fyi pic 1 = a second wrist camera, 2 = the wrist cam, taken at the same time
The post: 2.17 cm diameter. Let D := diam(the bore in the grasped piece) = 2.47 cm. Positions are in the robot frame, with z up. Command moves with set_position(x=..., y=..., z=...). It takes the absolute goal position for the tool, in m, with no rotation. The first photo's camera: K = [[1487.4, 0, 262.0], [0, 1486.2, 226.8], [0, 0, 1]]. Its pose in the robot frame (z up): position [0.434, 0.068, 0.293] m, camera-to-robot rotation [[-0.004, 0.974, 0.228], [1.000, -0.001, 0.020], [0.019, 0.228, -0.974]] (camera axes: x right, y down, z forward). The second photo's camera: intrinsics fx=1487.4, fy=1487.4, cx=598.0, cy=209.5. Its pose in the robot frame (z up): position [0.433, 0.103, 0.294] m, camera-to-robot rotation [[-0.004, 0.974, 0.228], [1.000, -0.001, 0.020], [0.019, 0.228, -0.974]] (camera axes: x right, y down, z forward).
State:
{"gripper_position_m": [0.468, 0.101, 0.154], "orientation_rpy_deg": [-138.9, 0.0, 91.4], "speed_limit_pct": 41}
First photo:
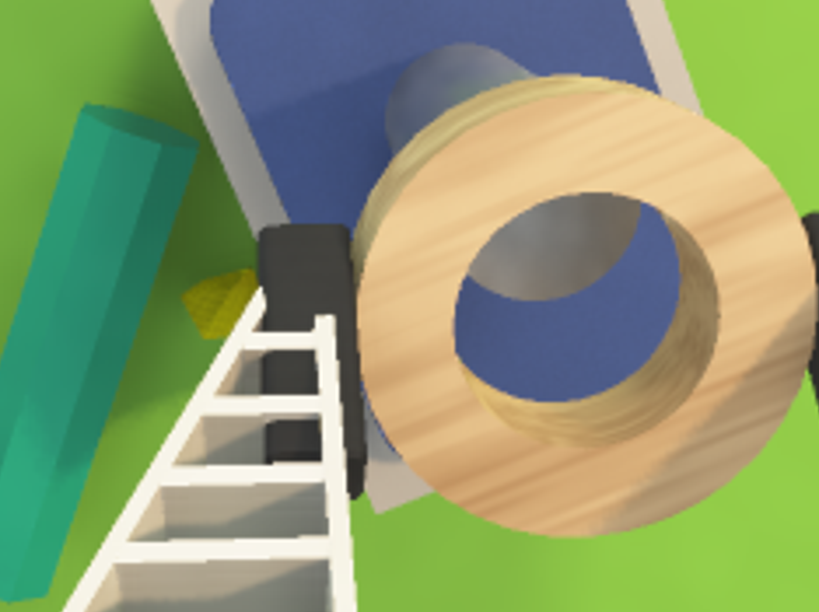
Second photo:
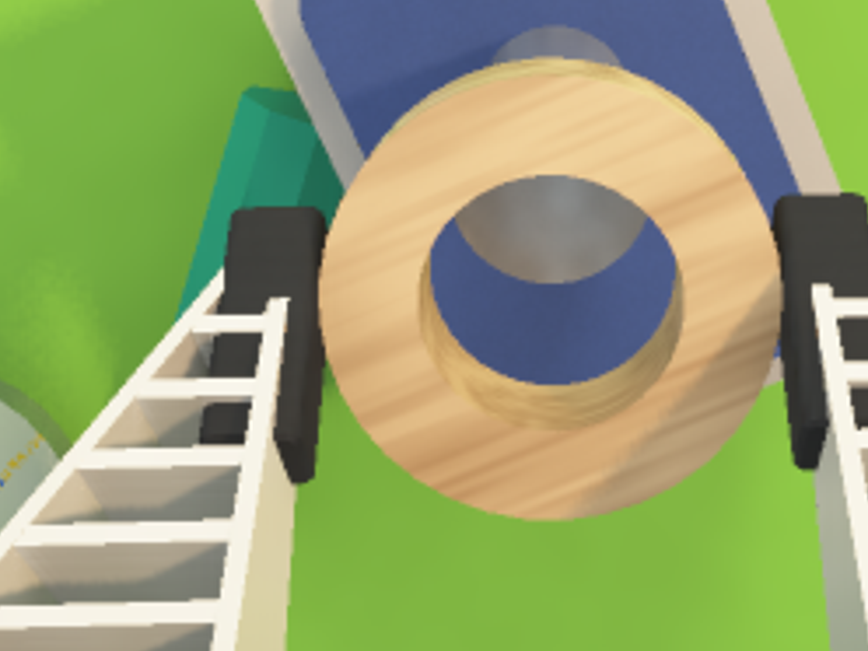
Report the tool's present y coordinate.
0.101 m
